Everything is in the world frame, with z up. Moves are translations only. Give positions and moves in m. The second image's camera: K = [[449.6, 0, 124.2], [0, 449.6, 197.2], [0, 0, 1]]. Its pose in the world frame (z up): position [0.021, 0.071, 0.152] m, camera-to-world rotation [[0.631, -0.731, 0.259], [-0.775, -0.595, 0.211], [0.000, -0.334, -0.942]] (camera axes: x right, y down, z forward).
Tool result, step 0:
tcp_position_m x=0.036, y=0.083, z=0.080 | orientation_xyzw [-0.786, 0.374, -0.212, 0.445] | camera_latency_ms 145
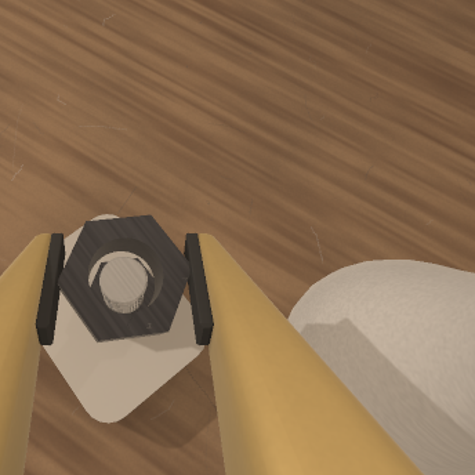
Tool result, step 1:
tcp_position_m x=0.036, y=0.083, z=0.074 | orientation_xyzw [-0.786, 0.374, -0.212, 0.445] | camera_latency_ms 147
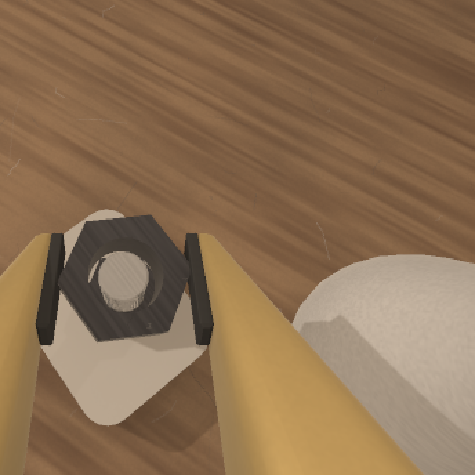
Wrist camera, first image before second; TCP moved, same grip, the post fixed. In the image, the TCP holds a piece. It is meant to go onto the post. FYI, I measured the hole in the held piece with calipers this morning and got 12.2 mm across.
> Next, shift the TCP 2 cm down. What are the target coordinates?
x=0.036, y=0.083, z=0.054
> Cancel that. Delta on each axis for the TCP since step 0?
x=0.000, y=0.000, z=-0.006
